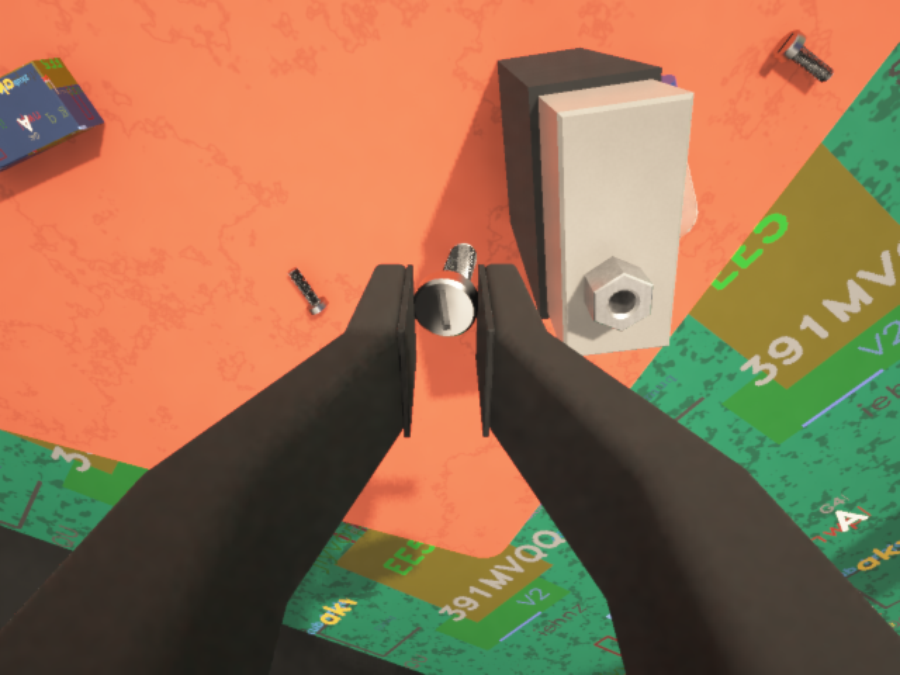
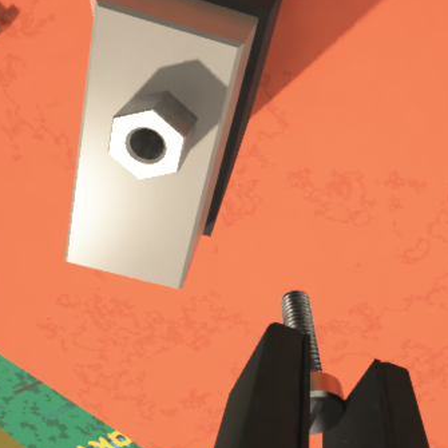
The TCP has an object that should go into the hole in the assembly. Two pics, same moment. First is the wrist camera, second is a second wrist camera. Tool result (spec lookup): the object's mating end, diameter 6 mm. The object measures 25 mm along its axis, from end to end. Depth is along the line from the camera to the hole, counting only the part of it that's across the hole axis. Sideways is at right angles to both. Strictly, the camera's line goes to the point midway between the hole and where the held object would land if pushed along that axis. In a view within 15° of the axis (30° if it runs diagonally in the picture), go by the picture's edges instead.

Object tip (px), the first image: [463, 255]
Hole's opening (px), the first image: [623, 303]
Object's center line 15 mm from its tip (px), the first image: [452, 286]
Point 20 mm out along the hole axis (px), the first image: [651, 349]
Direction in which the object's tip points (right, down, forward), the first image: [0.16, -0.51, 0.85]
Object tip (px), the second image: [295, 299]
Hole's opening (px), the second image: [145, 145]
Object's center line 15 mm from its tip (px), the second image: [304, 364]
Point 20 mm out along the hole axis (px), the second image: [105, 200]
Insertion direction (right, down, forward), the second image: [0.02, -0.42, 0.91]
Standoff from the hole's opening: 8 mm
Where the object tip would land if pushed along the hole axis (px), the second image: [296, 274]
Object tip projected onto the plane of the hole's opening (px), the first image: [462, 242]

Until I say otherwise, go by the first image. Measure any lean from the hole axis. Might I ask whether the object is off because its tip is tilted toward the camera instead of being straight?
No

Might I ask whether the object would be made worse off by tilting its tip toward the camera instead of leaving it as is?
No

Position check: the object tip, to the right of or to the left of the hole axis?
Left

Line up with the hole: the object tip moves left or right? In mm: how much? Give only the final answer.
29 mm right

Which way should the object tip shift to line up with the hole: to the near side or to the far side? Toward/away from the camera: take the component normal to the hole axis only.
Far side

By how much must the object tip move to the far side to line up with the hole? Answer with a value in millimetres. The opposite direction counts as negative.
30

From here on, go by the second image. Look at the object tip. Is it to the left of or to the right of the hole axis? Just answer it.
Right
